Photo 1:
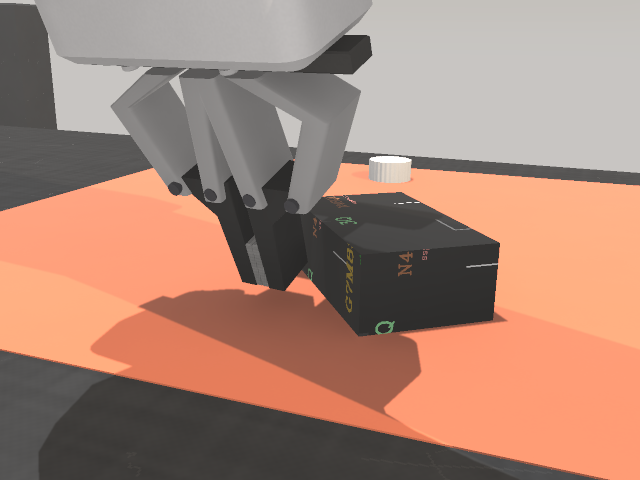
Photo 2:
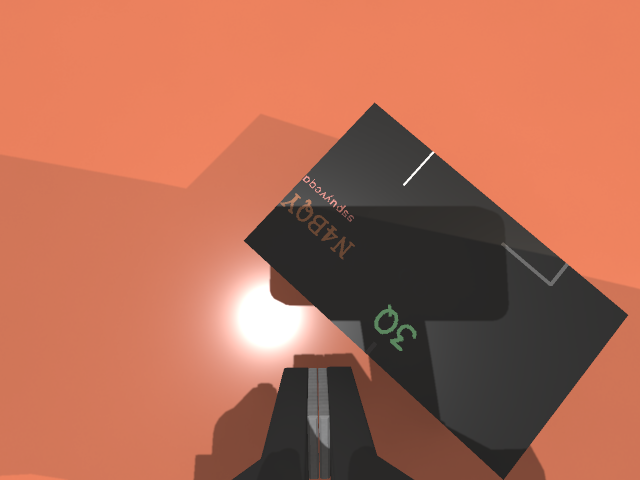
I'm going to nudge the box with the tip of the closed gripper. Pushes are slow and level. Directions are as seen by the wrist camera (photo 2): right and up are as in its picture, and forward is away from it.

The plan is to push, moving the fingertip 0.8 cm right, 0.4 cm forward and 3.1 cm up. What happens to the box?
It slides, and turns clockwise by about 25° (seen from above).
